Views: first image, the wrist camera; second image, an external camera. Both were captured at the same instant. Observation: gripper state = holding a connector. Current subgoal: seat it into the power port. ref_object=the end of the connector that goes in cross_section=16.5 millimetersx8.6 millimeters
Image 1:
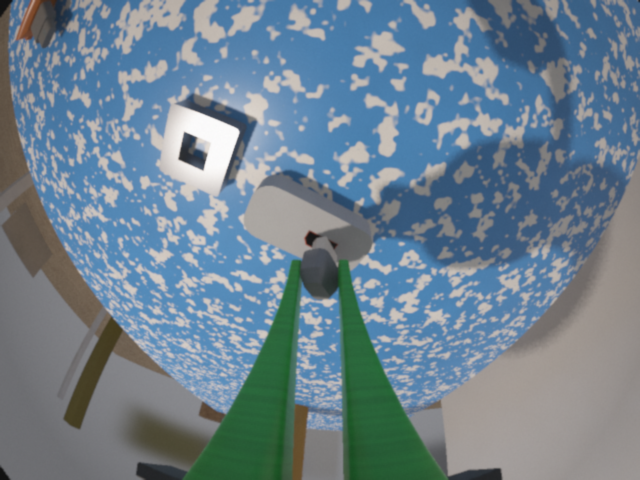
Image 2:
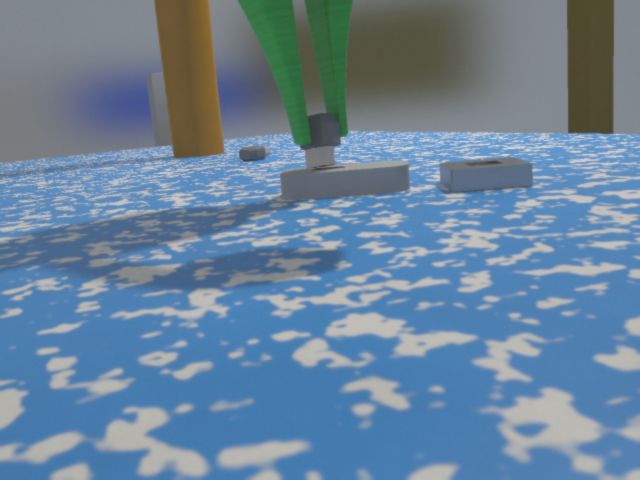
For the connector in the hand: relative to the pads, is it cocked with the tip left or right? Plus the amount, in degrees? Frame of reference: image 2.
Left, 7 degrees
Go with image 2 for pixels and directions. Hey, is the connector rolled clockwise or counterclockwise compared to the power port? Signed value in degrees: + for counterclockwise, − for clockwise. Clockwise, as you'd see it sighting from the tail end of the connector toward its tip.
-39
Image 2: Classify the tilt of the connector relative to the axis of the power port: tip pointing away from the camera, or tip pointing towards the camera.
Towards
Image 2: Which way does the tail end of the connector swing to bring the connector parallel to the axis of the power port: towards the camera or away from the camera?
Towards
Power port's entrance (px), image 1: [319, 243]
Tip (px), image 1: [324, 247]
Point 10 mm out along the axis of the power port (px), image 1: [317, 255]
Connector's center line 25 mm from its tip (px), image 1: [318, 286]
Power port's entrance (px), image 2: [328, 168]
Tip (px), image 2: [322, 166]
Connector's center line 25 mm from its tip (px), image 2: [318, 121]
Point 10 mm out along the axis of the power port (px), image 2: [327, 150]
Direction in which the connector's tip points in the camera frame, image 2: [0.10, 0.99, 0.04]
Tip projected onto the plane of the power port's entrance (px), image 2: [322, 168]
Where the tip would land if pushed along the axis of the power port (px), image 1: [324, 246]
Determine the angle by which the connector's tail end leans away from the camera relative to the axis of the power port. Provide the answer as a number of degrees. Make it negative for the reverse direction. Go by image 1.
9
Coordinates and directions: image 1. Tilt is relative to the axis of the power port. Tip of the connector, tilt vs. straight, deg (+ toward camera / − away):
9°
